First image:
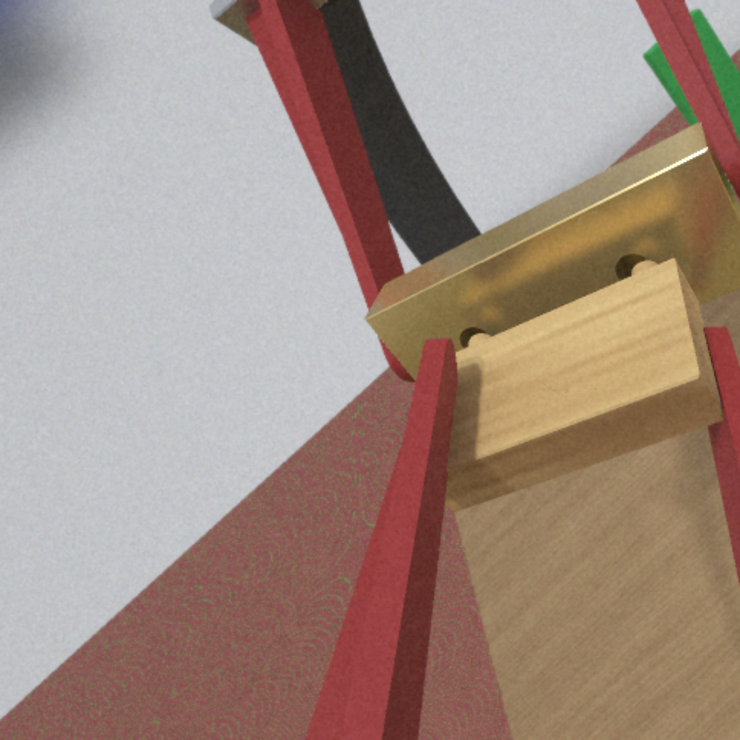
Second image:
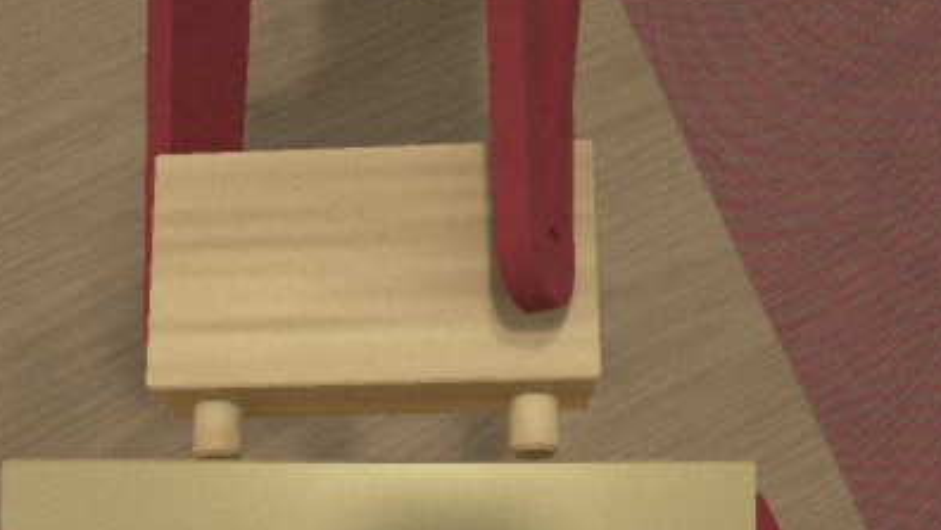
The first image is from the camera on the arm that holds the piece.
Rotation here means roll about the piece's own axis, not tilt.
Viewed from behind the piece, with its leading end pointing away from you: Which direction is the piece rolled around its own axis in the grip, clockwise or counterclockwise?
Counterclockwise
